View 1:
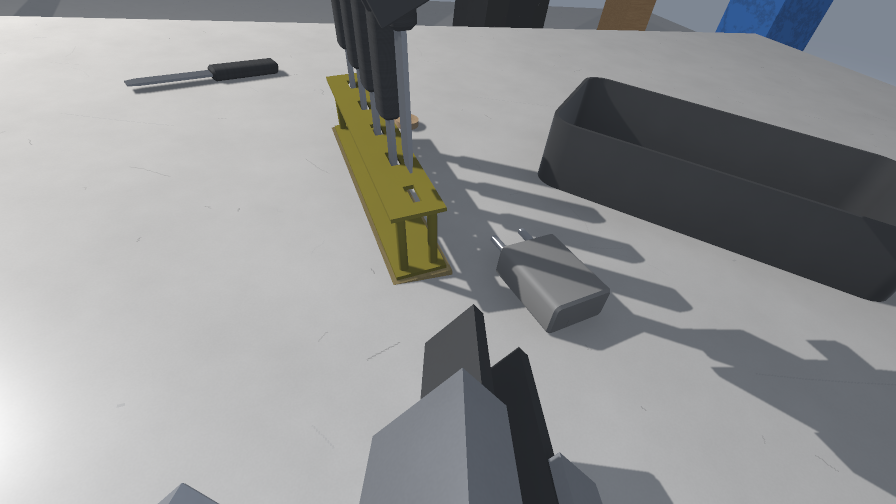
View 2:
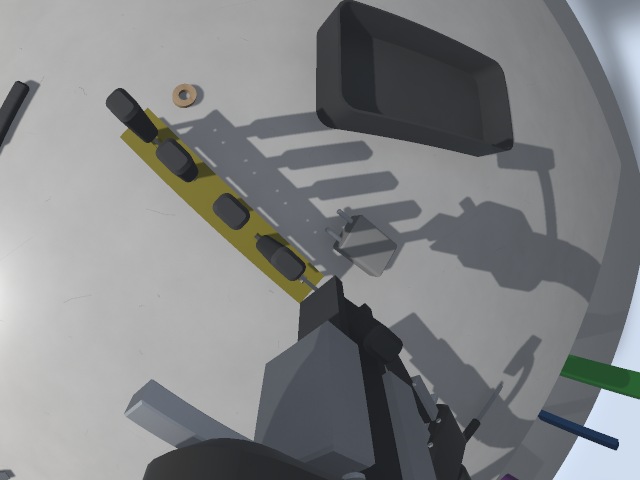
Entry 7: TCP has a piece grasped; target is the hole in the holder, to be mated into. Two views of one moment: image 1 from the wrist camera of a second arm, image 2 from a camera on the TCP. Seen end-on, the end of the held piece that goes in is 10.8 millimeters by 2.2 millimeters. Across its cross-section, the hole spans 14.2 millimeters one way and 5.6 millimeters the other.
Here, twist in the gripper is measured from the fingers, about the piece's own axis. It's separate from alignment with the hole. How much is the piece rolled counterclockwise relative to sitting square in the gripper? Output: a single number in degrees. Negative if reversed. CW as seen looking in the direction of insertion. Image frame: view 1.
0
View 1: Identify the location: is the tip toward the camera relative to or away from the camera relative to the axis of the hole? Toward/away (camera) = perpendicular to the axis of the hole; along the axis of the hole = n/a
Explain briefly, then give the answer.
View 1: tip at (408, 168), hole at (412, 193)
View 2: tip at (298, 274), hole at (298, 274)
Let g be the gap along the axis, d the offset away from view 1's camera, and s the offset to the right in view 1
s ≈ -1.1 mm
In view 1 it looks 12.0 mm out along the axis: 0.81 g + 0.58 d = 12.0
In view 2 it looks 0.0 mm out along the axis: 0.33 g - 0.91 d + 0.27 s = 0.0
Solving: g = 11.9 mm, d = 4.0 mm
So: Away
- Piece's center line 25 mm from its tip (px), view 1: (405, 118)
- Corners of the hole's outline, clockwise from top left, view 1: (402, 186), (413, 184), (422, 200), (410, 203)
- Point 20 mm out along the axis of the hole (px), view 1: (410, 157)
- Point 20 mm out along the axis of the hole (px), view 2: (305, 281)
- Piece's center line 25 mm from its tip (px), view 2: (308, 283)
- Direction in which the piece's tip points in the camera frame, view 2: [-0.31, -0.11, 0.95]
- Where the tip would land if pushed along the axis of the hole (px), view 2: (293, 270)
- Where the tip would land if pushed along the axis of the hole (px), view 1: (409, 189)
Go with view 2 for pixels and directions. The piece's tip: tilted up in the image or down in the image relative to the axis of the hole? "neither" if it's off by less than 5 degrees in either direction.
neither
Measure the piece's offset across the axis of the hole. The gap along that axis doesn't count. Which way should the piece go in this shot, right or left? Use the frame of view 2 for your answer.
It should go right.
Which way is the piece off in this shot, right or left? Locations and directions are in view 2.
It's off to the left.
